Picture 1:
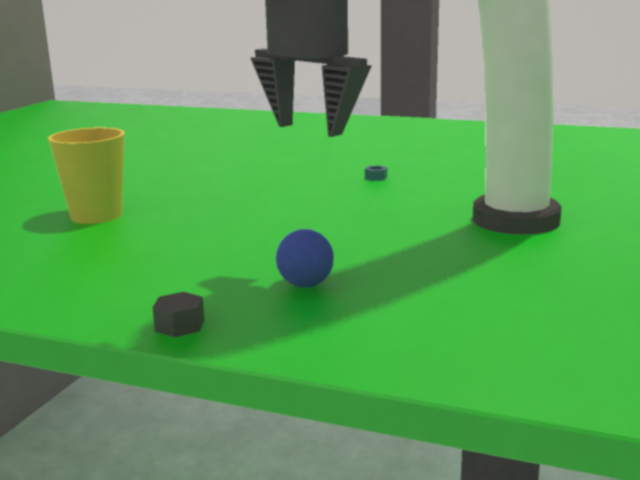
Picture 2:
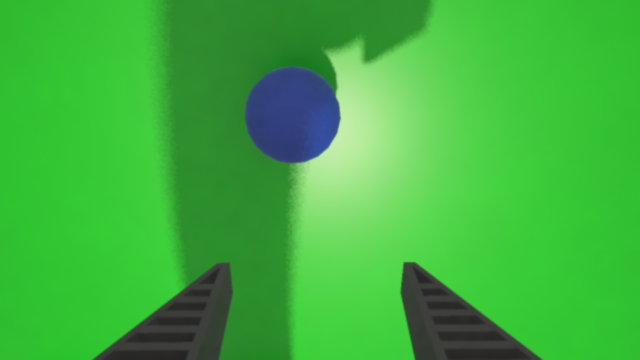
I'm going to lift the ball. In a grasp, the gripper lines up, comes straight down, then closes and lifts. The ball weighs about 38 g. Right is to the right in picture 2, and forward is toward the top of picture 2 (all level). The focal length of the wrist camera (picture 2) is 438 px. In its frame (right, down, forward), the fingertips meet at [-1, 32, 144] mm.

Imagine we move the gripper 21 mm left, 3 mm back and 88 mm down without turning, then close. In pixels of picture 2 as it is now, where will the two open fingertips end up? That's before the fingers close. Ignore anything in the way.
[220, 170] and [329, 170]

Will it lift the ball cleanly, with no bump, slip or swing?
No
